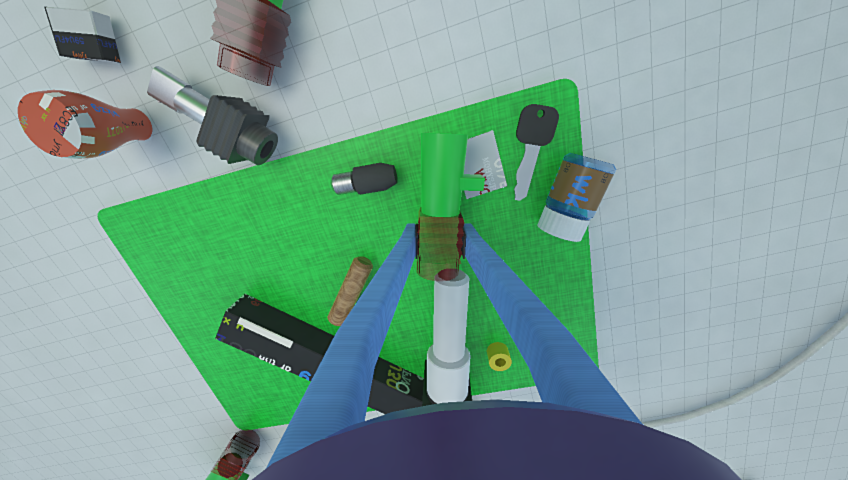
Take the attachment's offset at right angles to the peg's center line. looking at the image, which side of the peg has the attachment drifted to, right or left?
left

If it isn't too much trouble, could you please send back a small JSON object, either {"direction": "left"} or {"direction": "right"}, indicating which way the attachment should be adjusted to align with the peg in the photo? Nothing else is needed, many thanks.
{"direction": "right"}

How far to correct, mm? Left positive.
-8.0 mm

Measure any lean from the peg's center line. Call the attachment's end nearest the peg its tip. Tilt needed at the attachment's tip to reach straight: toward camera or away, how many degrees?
Away, 1.8°

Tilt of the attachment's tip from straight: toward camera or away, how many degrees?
Toward, 1.8°

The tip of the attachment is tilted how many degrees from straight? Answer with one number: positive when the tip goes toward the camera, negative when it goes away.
+1.8°
